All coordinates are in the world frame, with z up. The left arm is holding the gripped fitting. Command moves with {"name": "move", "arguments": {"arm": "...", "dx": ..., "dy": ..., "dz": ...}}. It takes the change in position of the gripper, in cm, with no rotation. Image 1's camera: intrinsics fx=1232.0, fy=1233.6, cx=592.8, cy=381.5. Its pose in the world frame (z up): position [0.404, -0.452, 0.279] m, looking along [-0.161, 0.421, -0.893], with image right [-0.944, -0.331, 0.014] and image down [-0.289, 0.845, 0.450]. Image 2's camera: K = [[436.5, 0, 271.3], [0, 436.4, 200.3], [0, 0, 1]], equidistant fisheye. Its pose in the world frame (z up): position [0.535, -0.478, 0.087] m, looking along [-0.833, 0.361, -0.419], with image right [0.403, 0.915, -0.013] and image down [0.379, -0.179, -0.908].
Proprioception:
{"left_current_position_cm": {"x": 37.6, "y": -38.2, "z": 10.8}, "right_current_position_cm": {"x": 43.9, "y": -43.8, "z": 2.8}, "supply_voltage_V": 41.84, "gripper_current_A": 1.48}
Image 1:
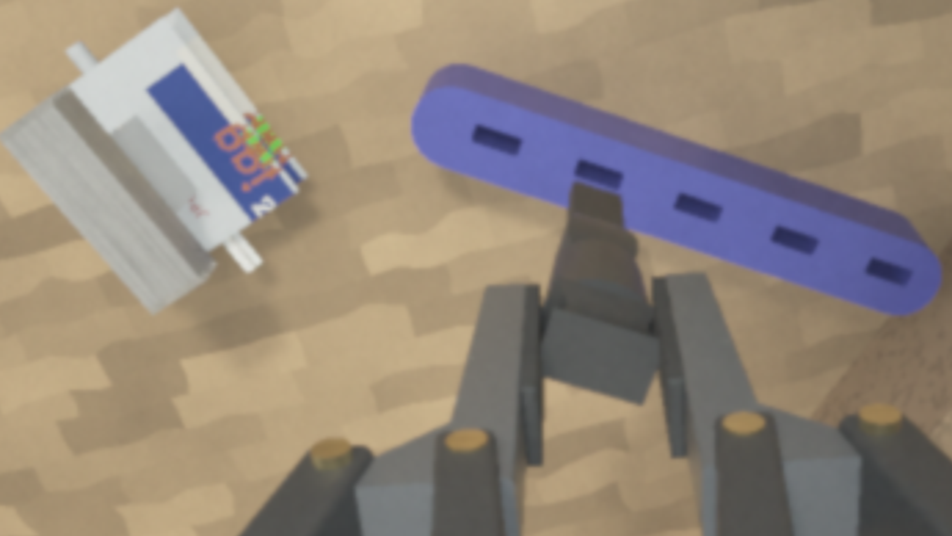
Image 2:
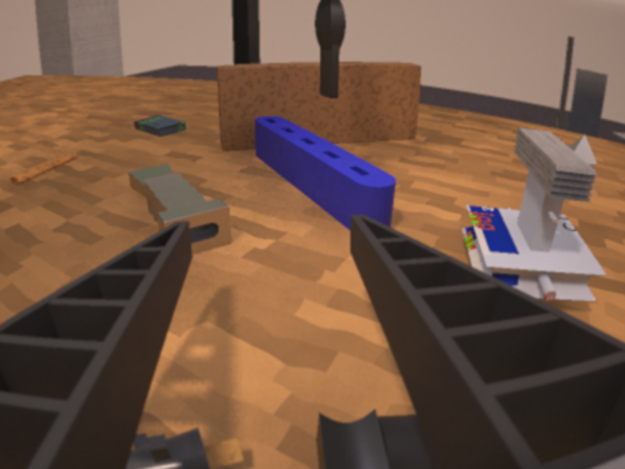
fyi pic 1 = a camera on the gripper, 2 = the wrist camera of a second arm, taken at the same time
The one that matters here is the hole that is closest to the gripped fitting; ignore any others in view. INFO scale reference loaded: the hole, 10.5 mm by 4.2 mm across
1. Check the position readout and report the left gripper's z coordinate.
10.8 cm
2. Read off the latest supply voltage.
41.84 V
